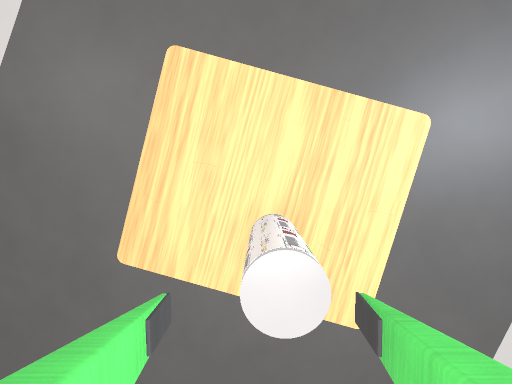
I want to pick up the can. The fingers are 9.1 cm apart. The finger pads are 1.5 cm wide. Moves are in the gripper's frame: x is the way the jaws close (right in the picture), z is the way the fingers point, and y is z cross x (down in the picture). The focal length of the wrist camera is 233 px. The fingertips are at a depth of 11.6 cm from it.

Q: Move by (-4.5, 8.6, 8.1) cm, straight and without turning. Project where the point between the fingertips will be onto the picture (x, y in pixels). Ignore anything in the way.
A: (211, 351)

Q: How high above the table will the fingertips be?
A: 7.2 cm

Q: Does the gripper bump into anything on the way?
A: Yes

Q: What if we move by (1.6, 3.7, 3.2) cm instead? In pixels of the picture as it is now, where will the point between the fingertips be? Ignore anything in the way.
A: (287, 334)

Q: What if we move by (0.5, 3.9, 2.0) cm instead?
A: (271, 351)

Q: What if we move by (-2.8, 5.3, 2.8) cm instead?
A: (219, 363)

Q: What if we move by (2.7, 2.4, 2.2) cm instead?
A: (307, 325)

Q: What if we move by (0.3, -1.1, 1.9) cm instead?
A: (267, 269)

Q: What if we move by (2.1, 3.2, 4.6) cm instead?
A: (291, 315)

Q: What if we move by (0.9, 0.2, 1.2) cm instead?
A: (278, 298)

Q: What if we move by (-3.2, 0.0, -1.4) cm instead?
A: (189, 324)
